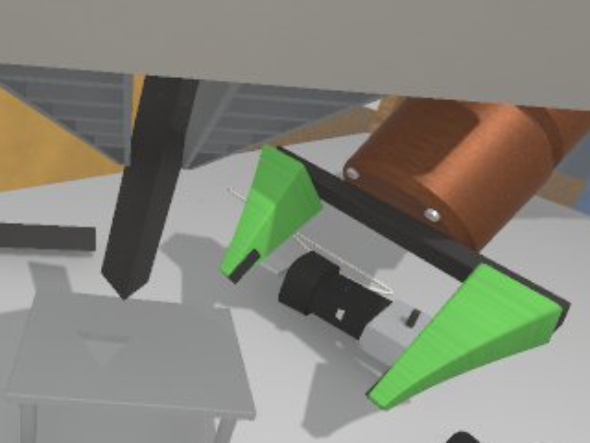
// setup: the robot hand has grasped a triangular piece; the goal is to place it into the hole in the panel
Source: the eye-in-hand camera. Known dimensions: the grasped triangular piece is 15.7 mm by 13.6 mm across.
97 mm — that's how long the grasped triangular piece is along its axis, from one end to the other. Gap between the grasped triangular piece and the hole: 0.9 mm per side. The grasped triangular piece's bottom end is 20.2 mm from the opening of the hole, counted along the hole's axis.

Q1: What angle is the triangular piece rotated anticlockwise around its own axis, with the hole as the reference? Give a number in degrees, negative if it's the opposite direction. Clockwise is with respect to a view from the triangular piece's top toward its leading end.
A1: 0
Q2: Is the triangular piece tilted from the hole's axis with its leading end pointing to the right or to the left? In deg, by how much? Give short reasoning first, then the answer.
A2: Leading end at (124, 284)
50 mm back along its center line: (164, 128)
If it were straight, that would be at (145, 126)
The difference has a component of 19.7 px to the right
At about 3.82 px/mm, that's 19.7 / 3.82 = 5.2 mm
Its top leans asin(5.2 / 50) = 6° that way, so its leading end points to the left
Final answer: 6° left
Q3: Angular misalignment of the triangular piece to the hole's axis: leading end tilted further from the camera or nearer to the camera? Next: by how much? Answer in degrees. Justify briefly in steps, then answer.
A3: If it were straight, the triangular piece would be seen about 56° from end-on
It's seen about 59° from end-on
Its top leans 59 - 56 = 3° further from the camera, so its leading end points nearer to the camera
Final answer: 3° nearer
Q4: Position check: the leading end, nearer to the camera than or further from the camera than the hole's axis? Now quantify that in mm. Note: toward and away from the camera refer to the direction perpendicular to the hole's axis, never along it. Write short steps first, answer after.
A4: Leading end at (124, 284), hole at (103, 344)
Gap along the axis ≈ 20.2 mm
Pushed straight in, it lands at (117, 333)
Its miss has a component of 12.2 px further from the camera
Scale that way ≈ 1.94 px/mm
Offset = 12.2 / 1.94 = 6.3 mm
Final answer: 6.3 mm further
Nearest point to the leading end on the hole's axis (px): (109, 294)
